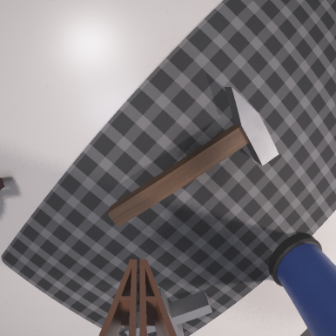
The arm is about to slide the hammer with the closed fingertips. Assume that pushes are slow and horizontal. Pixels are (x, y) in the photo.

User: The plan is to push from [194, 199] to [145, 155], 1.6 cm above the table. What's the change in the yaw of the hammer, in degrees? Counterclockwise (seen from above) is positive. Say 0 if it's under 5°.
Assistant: -28
